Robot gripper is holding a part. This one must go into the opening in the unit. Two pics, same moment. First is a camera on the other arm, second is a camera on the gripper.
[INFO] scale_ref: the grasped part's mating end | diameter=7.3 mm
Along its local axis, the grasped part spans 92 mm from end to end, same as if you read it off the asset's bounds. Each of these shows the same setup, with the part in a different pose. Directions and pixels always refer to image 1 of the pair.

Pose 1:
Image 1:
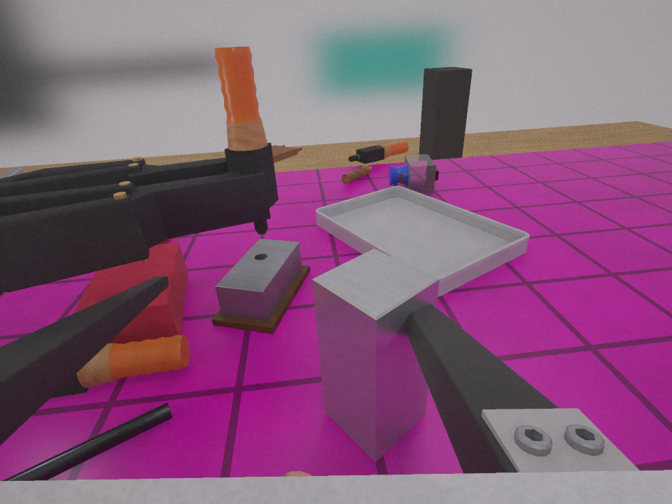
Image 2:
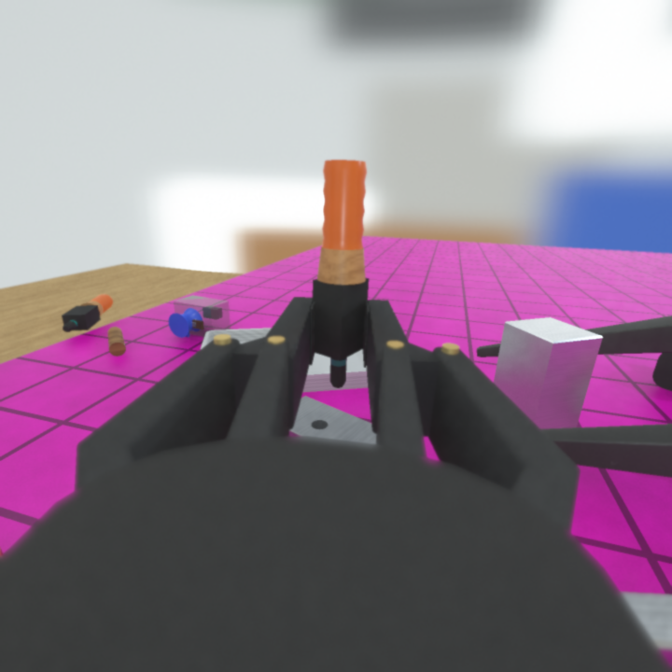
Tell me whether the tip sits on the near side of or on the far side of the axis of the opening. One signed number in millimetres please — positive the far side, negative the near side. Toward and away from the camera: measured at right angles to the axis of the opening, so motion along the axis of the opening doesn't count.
-7.5

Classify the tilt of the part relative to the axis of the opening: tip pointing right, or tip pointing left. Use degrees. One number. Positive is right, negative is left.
0

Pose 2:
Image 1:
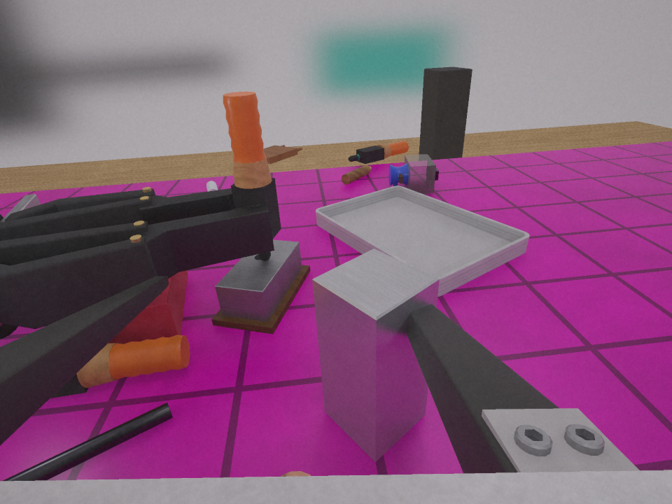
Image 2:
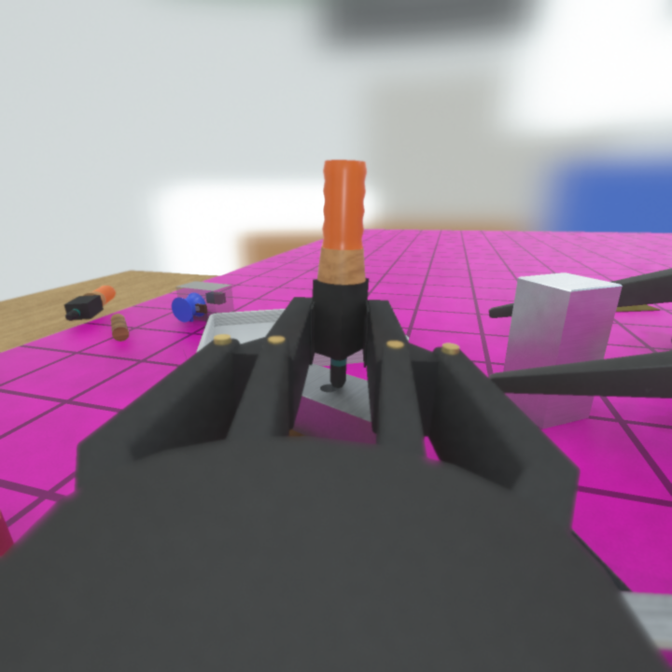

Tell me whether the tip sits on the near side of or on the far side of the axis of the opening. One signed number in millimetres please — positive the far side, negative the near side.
-3.7

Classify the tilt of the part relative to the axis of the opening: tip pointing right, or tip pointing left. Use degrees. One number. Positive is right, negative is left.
0

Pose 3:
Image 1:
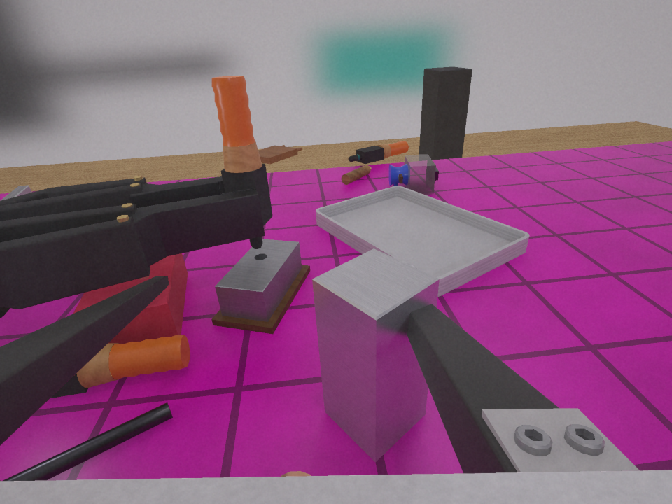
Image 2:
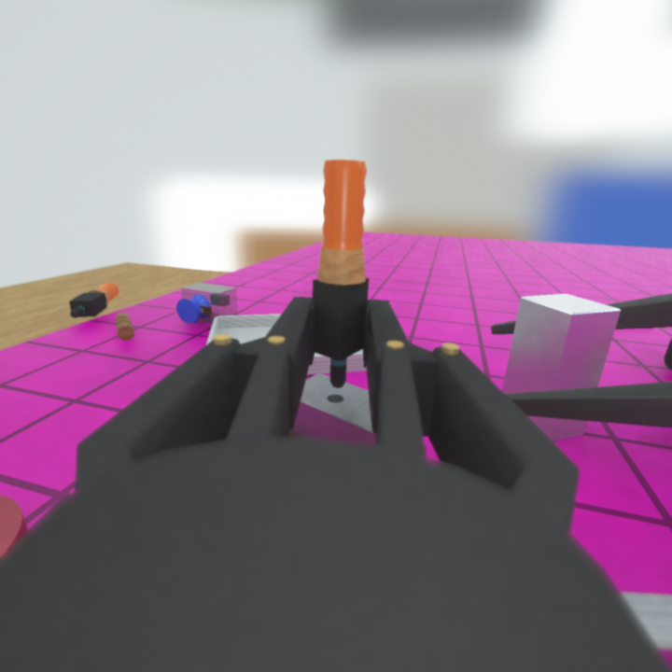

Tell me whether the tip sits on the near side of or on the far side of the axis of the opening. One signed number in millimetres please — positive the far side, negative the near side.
-0.9

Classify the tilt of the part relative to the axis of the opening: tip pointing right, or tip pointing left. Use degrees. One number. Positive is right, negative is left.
0

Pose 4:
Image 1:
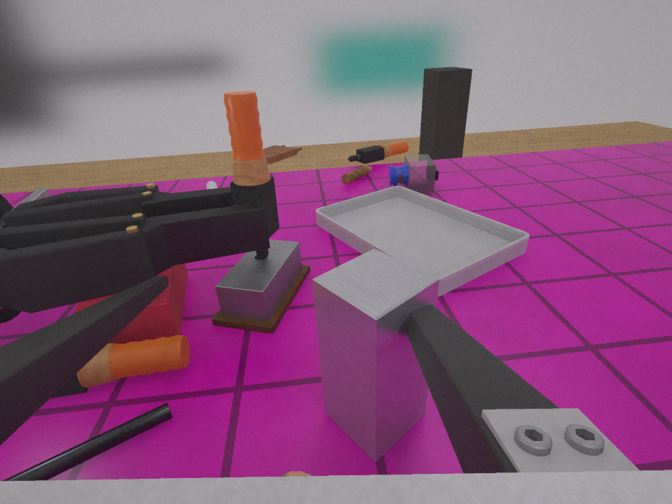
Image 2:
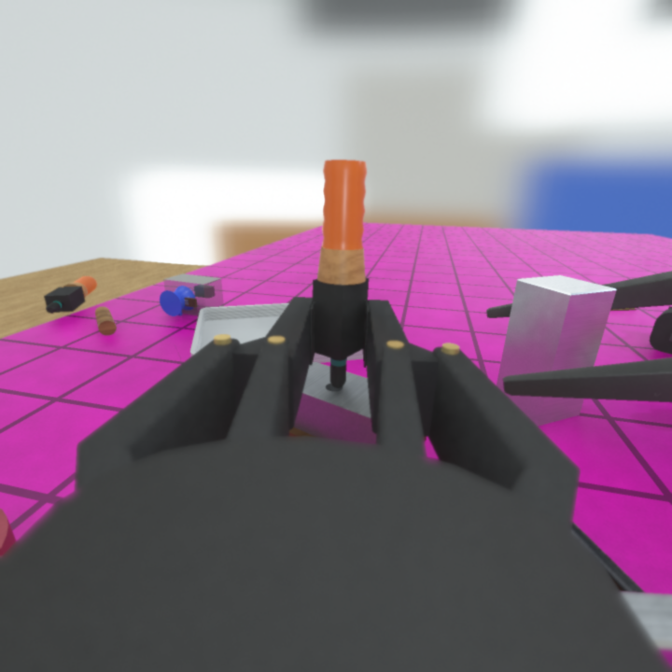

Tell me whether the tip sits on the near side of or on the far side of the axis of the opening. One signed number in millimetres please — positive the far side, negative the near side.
-1.5

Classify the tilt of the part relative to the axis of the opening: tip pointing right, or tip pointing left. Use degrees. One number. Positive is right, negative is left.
-1

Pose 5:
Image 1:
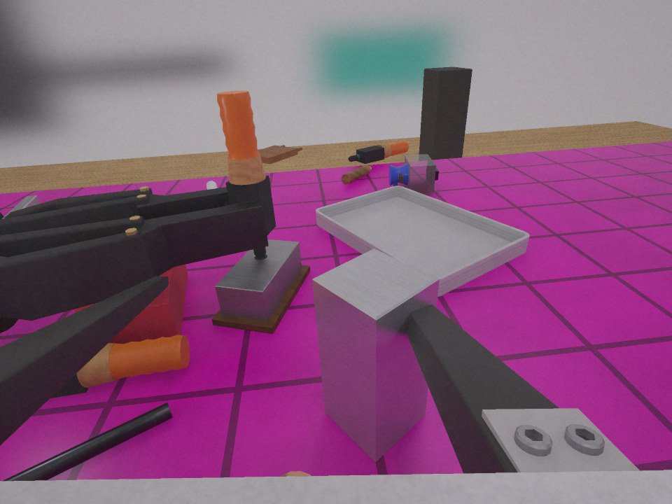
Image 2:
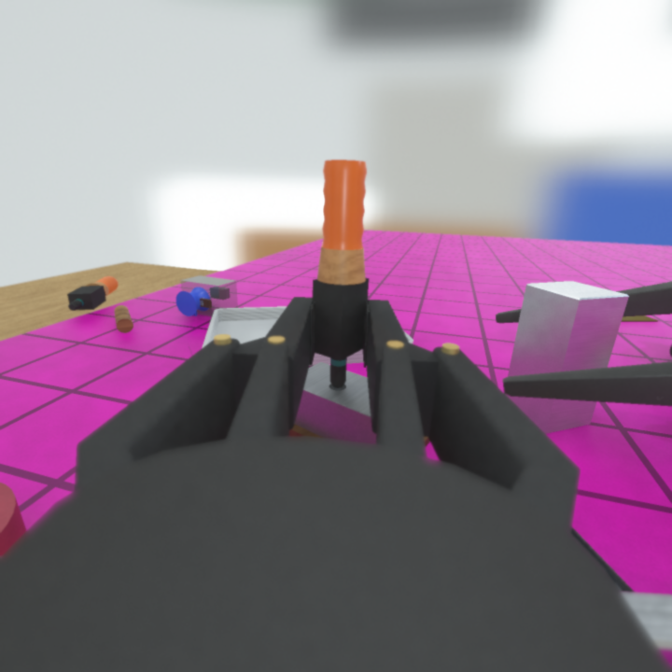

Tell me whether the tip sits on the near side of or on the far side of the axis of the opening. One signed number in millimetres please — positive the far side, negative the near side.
0.0

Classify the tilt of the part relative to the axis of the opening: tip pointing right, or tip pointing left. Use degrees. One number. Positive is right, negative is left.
0
